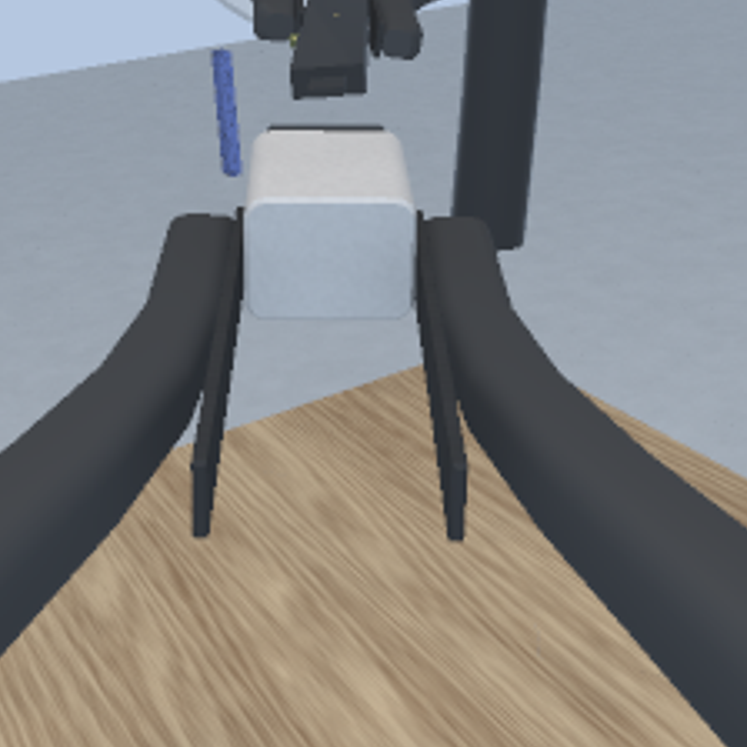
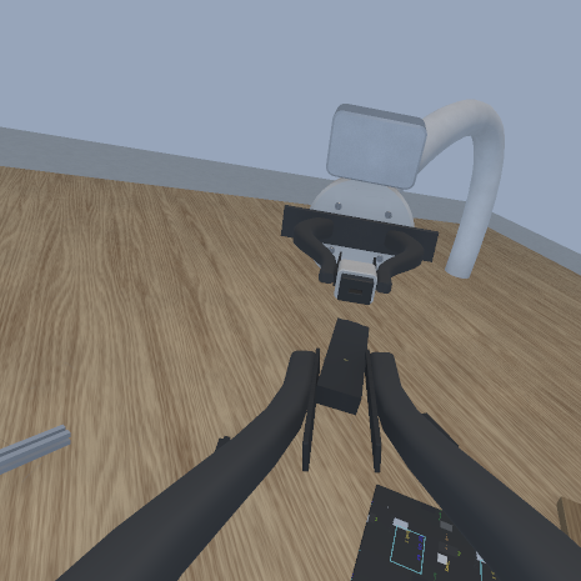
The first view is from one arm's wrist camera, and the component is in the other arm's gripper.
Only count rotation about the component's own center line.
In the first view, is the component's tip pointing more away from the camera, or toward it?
toward
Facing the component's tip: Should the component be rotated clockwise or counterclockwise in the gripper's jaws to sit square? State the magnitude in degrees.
clockwise, 15°
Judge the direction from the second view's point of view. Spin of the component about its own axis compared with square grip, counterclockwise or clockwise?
clockwise
